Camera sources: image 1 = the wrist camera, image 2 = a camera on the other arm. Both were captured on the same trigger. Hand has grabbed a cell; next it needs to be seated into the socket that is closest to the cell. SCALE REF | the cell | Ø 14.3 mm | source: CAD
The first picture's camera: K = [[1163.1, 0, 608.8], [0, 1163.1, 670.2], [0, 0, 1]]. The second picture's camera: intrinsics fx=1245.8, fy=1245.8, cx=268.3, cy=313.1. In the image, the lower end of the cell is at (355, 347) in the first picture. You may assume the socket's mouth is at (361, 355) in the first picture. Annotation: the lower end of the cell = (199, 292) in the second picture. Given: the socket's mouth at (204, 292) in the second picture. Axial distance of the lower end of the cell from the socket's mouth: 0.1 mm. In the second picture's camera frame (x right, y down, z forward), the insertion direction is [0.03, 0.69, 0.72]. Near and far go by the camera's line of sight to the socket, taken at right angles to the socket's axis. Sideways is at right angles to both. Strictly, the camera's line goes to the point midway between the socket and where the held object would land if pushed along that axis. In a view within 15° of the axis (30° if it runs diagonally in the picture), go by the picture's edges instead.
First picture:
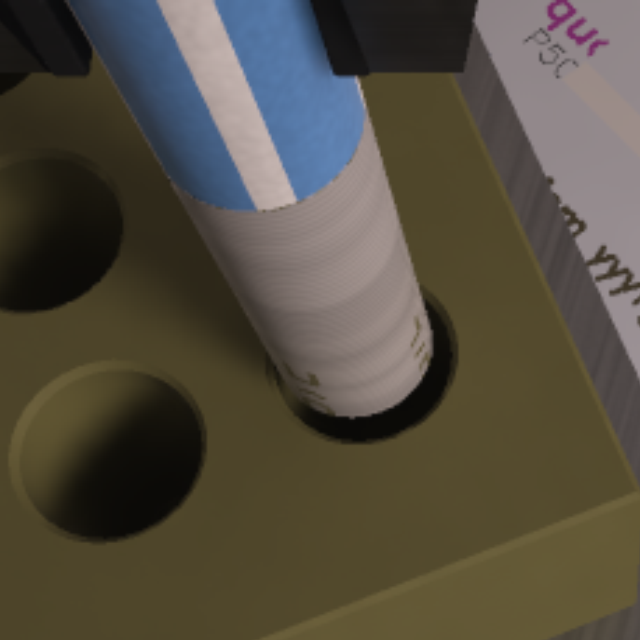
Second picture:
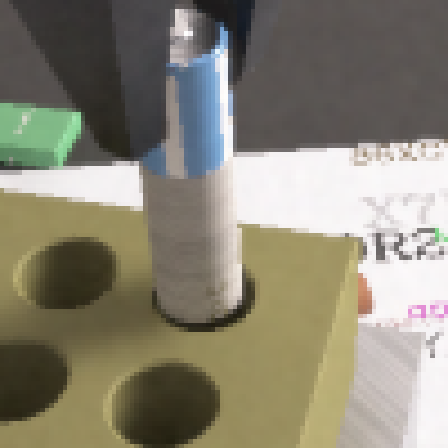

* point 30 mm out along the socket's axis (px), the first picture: (269, 134)
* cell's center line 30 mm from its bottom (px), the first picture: (260, 123)
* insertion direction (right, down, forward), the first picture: [0.00, 0.23, 0.97]
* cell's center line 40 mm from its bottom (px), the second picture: (179, 95)
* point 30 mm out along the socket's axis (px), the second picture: (191, 151)
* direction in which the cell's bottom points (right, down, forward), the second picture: [0.03, 0.69, 0.72]
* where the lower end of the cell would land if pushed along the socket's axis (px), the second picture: (199, 293)
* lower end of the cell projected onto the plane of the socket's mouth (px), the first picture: (355, 348)
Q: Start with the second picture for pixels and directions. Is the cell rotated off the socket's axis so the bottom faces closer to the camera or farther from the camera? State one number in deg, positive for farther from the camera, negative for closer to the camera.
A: 0
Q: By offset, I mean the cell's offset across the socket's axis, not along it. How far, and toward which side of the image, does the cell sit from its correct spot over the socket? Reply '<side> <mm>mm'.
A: left 1mm
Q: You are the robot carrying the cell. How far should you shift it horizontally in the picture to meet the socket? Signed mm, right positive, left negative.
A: +1 mm
